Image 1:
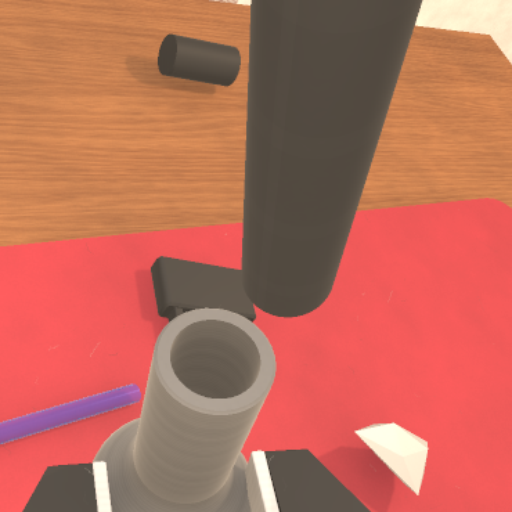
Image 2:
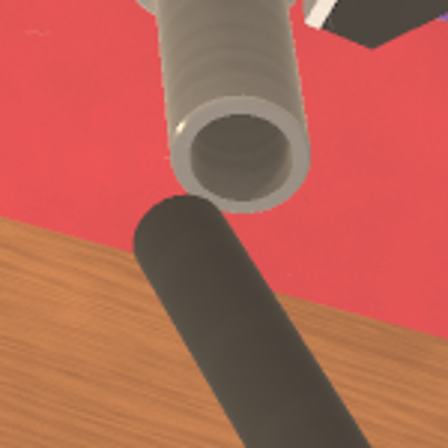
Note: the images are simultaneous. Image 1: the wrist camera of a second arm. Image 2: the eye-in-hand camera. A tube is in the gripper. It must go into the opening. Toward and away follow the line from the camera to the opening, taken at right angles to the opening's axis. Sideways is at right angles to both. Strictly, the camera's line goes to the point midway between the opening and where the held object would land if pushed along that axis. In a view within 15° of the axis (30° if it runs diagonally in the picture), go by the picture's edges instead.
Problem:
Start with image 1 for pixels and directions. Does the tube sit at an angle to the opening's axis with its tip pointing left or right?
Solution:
right
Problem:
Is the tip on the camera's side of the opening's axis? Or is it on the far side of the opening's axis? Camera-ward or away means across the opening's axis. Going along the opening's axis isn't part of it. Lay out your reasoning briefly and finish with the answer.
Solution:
Image 1: tip at (287, 274), opening at (215, 358)
Image 2: tip at (180, 239), opening at (241, 158)
Let g be the gap along the axis, d the offset away from image 1's camera, and s the offset to the right in image 1
s ≈ 4.5 mm
In image 1 it looks 11.6 mm out along the axis: 0.52 g + 0.85 d - 0.03 s = 11.6
In image 2 it looks -7.4 mm across the axis (right is positive): -0.83 d - 0.56 s = -7.4
Solving: g = 13.0 mm, d = 5.9 mm
=> far side
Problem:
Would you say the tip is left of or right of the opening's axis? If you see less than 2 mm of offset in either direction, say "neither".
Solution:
right
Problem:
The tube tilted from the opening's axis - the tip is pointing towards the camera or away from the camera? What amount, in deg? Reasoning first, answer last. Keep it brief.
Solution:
Tip at (287, 274)
30 mm back along its center line: (311, 132)
If it were straight, that would be at (373, 64)
The difference has a component of 71.1 px towards the camera
At about 8.53 px/mm, that's 71.1 / 8.53 = 8.3 mm
Its rear end leans asin(8.3 / 30) = 16° that way, so its tip points away from the camera
=> 16 degrees away
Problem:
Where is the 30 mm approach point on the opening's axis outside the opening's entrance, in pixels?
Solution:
(268, 199)
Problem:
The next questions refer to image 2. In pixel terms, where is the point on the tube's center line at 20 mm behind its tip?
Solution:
(248, 349)
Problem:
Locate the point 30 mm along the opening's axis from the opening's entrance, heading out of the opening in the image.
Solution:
(265, 348)
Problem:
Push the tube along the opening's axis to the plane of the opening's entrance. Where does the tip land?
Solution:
(173, 160)
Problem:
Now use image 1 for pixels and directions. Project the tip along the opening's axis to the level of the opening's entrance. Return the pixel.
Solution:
(263, 333)
